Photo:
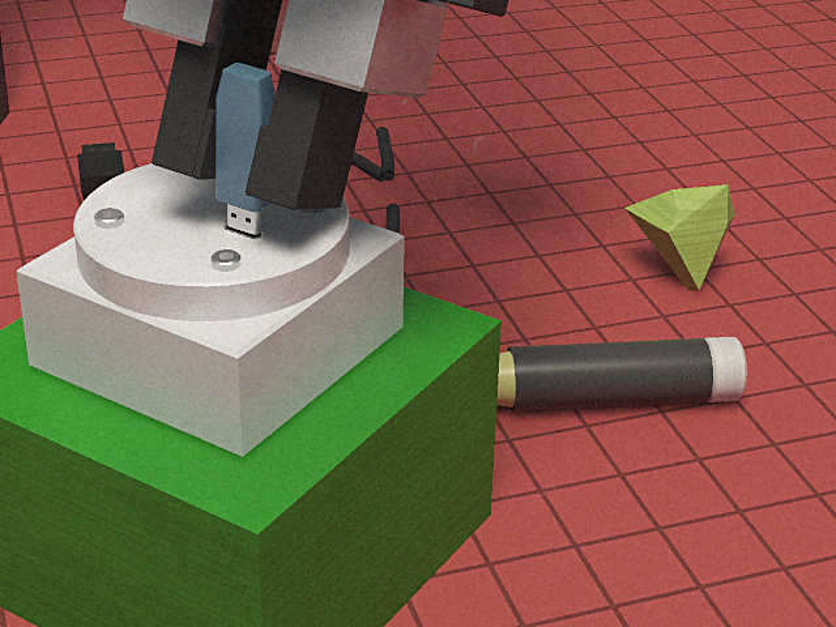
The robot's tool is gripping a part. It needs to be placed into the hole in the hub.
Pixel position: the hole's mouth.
(243, 230)
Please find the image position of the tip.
(243, 229)
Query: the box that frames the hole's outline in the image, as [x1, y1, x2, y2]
[226, 223, 261, 237]
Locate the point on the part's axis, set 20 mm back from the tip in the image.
(245, 146)
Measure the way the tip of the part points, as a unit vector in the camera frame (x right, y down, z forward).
[-0.08, 0.85, 0.52]
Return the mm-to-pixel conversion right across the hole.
4.6
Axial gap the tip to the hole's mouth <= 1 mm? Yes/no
yes
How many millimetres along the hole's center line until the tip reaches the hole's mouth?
0.3 mm
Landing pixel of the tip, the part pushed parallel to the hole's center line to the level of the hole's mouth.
(244, 230)
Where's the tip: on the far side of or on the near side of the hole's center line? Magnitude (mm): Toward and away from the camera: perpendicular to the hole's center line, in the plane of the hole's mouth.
0.1 mm to the far side
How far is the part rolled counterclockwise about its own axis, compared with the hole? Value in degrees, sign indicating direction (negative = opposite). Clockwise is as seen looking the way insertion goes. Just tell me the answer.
5
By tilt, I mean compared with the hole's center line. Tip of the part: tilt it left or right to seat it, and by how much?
Right by 3°
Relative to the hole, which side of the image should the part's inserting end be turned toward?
Right
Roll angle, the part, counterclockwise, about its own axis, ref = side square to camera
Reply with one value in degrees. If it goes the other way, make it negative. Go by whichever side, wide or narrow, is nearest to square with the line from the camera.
-32
